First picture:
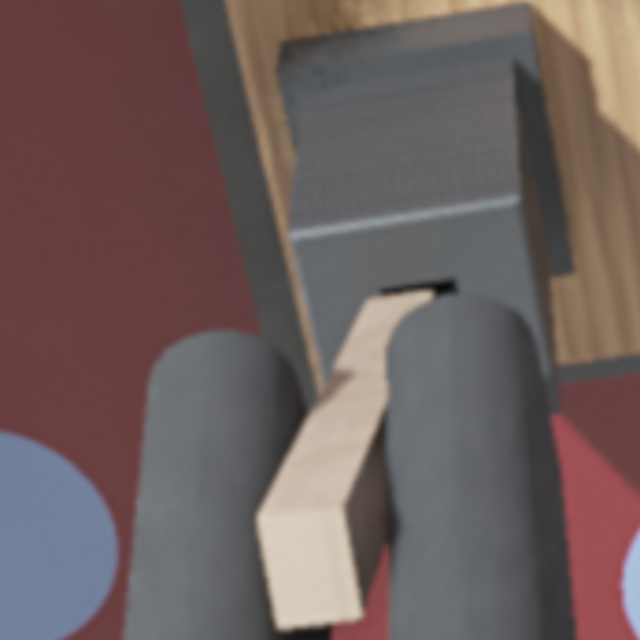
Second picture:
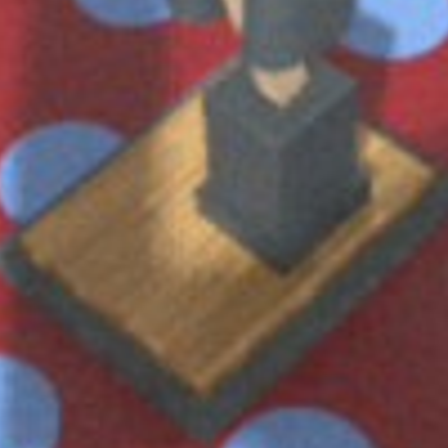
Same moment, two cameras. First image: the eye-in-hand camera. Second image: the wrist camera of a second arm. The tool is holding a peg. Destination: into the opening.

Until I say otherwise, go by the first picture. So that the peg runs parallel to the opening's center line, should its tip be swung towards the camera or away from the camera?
Towards
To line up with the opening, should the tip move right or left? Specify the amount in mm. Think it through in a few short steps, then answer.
Tip at [407, 337], opening at [426, 327]
Gap along the axis ≈ 1.3 mm
Pushed straight in, it lands at [407, 329]
Its miss has a component of 19.0 px left
Scale that way ≈ 12.49 px/mm
Offset = 19.0 / 12.49 = 1.5 mm
Answer: Right, 1.5 mm
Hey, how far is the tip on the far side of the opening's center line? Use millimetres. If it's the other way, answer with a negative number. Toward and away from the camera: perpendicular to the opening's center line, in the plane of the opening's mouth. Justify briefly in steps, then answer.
The first picture: tip at [407, 337], opening at [426, 327]
The second picture: tip at [284, 85], opening at [278, 85]
Let g be the gap along the axis, d the offset away from the first picture's camera, and s the offset to the right in the first picture
s ≈ -1.5 mm
In the first picture it looks 0.8 mm out along the axis: 0.51 g + 0.86 d + 0.01 s = 0.8
In the second picture it looks 1.1 mm across the axis (right is positive): 0.82 d - 0.57 s = 1.1
Solving: g = 1.1 mm, d = 0.3 mm
Answer: +0.3
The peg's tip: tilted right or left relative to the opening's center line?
Right
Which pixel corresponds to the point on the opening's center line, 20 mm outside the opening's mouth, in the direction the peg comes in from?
[425, 466]
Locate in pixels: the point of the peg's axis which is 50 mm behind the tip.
[317, 549]
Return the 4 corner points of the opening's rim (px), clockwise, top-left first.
[379, 290], [455, 278], [473, 364], [398, 375]
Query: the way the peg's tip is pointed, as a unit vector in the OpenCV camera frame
[0.13, -0.21, 0.97]
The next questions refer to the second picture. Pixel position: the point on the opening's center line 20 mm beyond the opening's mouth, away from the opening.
[275, 5]
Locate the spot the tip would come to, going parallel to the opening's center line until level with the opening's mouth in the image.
[284, 90]
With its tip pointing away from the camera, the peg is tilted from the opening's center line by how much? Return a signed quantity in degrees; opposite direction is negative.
+14
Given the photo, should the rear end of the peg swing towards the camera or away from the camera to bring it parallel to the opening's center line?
Away
